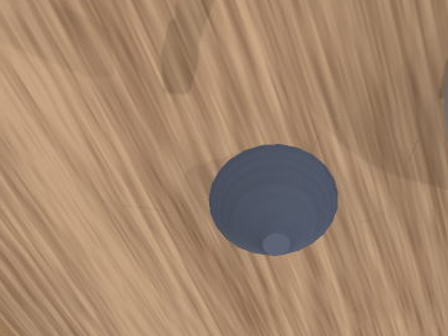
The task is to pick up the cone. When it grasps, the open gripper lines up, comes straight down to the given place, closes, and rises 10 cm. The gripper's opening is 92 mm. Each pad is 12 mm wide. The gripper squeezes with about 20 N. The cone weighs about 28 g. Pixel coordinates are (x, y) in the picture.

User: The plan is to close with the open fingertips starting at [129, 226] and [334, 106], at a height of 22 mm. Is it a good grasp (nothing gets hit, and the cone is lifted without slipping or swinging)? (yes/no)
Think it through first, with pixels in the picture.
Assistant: Way in: clear.
Between the pads: nothing. They close 16 mm to the side of it.
Answer: no
